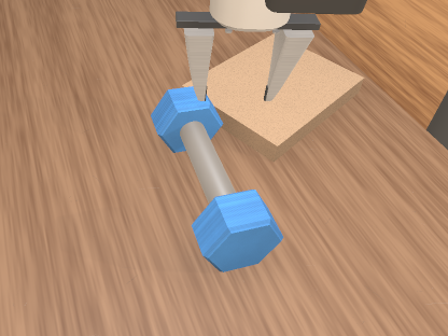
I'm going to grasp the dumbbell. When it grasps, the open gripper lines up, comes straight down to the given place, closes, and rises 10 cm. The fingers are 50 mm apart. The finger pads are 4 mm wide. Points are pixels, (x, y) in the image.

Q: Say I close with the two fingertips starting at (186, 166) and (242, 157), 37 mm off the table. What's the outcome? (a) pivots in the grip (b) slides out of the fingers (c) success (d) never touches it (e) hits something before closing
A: b
